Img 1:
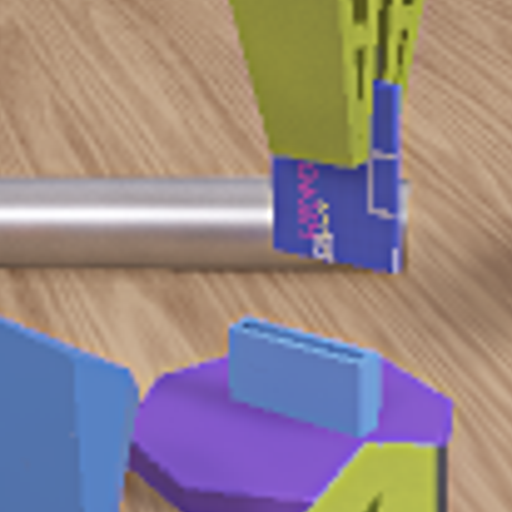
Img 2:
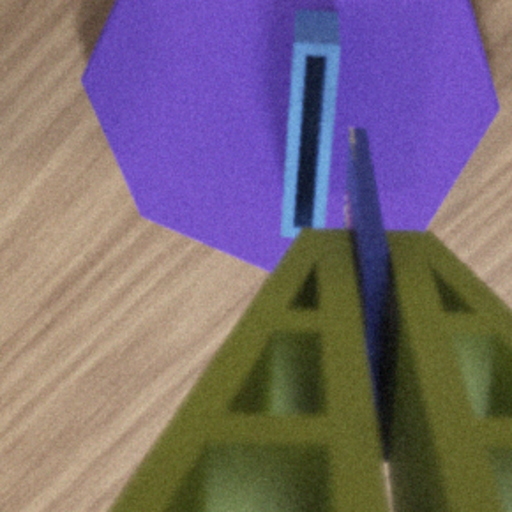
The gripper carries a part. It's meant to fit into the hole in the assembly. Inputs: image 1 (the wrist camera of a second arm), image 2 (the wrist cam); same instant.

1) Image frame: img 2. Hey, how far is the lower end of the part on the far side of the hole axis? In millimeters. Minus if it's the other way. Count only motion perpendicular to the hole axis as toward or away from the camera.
4.1
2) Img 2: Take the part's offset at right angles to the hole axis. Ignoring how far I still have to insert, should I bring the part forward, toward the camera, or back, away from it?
I should bring it forward.
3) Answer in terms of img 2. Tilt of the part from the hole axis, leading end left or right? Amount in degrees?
1° left
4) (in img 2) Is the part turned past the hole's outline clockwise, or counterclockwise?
counterclockwise
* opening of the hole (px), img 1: (302, 339)
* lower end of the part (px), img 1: (336, 260)
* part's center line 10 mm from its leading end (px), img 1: (335, 204)
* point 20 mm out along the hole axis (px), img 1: (300, 231)
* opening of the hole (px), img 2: (309, 144)
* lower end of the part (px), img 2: (352, 219)
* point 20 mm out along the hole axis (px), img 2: (309, 215)
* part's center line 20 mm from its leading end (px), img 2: (362, 300)
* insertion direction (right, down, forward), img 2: [0.00, -0.45, 0.90]
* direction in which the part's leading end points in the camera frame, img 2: [-0.02, -0.42, 0.91]
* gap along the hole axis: 13.6 mm
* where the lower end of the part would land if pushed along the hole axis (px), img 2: (349, 171)
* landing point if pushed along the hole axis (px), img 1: (337, 333)
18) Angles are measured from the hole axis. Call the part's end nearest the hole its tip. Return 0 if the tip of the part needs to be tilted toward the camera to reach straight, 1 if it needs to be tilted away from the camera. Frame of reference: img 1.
1
